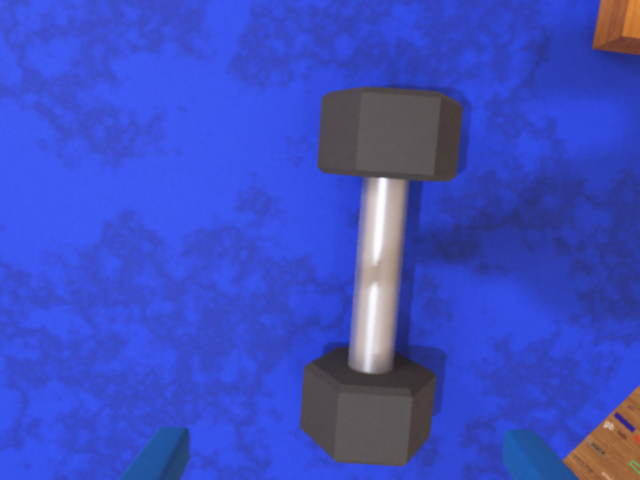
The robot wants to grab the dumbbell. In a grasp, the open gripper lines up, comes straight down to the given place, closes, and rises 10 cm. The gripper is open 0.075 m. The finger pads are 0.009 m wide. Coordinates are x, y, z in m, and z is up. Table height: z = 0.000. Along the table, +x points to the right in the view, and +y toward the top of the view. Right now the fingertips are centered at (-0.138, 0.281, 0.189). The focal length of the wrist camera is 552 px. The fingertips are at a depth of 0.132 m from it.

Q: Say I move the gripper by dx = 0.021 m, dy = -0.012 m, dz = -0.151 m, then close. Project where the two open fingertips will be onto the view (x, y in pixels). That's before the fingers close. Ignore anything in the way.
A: (300, 319) and (446, 320)

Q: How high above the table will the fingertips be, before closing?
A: 0.038 m

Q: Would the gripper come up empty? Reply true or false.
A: true
